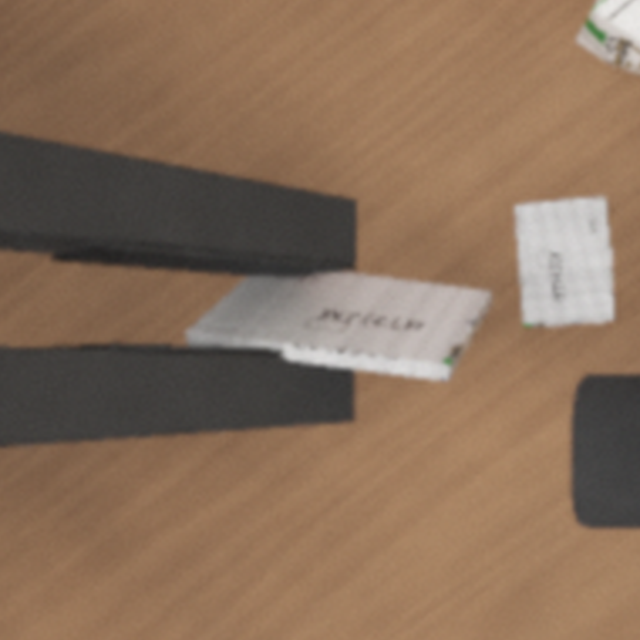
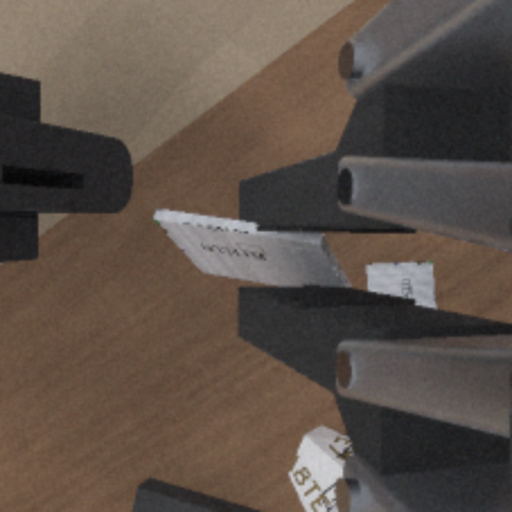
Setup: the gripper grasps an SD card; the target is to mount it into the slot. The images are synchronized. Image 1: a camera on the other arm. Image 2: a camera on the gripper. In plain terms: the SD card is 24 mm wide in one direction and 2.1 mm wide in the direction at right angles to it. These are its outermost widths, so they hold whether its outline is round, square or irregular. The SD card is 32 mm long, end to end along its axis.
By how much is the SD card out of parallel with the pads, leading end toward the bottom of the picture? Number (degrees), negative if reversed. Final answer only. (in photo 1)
7
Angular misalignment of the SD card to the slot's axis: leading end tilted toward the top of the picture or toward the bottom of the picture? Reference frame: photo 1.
down
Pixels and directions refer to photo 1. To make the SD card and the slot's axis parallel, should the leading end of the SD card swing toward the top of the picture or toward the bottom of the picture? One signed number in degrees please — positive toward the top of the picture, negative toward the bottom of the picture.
7
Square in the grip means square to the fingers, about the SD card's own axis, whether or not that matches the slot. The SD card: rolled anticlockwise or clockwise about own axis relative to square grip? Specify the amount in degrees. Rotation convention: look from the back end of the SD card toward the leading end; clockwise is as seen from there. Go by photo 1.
clockwise, 27 degrees
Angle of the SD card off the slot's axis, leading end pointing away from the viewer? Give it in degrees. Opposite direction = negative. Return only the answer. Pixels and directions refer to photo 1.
4
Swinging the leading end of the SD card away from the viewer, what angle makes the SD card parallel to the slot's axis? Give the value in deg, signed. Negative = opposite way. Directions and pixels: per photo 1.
-4
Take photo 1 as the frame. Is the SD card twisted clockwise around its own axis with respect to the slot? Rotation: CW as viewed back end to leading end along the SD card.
yes
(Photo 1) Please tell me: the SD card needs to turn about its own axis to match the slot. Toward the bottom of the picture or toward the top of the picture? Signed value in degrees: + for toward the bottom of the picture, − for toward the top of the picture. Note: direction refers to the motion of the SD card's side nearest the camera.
-26
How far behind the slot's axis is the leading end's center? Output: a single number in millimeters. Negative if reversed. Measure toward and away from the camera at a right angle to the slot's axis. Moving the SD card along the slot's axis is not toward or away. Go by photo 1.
16
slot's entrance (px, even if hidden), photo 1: [600, 427]
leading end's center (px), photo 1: [472, 333]
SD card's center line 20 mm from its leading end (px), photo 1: [319, 313]
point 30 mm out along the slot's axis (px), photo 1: [345, 424]
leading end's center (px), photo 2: [180, 242]
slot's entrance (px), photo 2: [47, 178]
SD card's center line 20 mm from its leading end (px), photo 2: [276, 257]
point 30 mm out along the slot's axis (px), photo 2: [198, 176]
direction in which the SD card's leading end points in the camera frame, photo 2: [-0.91, -0.13, 0.39]
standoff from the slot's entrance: 19 mm
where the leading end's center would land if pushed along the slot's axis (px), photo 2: [93, 240]
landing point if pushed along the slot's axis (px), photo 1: [618, 333]
